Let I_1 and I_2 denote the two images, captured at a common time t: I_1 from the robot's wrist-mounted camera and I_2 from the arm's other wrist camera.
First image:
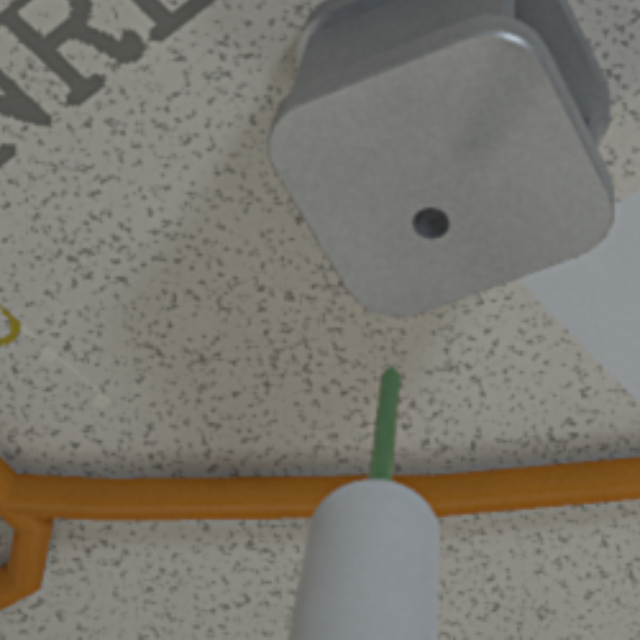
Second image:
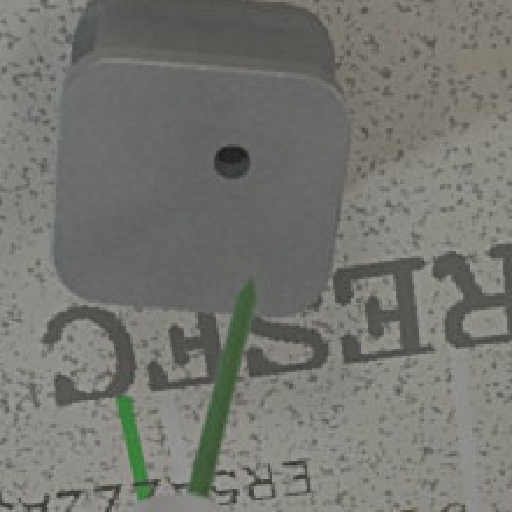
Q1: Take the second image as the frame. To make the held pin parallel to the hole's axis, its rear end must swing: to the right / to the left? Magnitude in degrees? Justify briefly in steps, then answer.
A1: Tip at (251, 279)
30 mm back along its center line: (199, 489)
If it were straight, that would be at (263, 441)
The difference has a component of 67.9 px to the left
At about 11.59 px/mm, that's 67.9 / 11.59 = 5.9 mm
Its rear end leans asin(5.9 / 30) = 11° that way, so its tip points to the right
Answer: 11 degrees right
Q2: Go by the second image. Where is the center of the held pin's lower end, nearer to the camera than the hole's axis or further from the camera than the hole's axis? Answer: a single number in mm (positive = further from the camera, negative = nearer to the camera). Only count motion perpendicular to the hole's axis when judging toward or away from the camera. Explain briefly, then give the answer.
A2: The second image: tip at (251, 279), hole at (232, 162)
The first image: tip at (391, 366), hole at (431, 223)
Let g be the gap along the axis, d the offset away from the second image's camera, and s the offset to the right in the second image
s ≈ 1.3 mm
In the second image it looks 12.2 mm out along the axis: 0.39 g + 0.92 d - 0.01 s = 12.2
In the first image it looks 15.1 mm out along the axis: 0.55 g - 0.62 d + 0.56 s = 15.1
Solving: g = 27.8 mm, d = 1.5 mm
Answer: 1.5
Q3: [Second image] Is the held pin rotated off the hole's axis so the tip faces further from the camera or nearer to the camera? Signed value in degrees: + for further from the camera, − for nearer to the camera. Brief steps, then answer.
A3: Tip at (251, 279)
30 mm back along its center line: (199, 489)
If it were straight, that would be at (263, 441)
The difference has a component of 51.9 px further from the camera
At about 9.67 px/mm, that's 51.9 / 9.67 = 5.4 mm
Its rear end leans asin(5.4 / 30) = 10° that way, so its tip points nearer to the camera
Answer: -10
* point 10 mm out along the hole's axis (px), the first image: (424, 272)
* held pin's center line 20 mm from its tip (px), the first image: (382, 454)
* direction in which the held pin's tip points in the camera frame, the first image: [-0.07, -0.20, 0.98]
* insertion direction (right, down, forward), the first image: [0.00, -0.44, 0.90]
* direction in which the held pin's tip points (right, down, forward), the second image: [0.18, -0.60, 0.78]
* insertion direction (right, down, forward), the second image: [0.00, -0.44, 0.90]
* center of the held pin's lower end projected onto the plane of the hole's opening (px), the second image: (243, 173)
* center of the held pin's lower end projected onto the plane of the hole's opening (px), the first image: (415, 219)
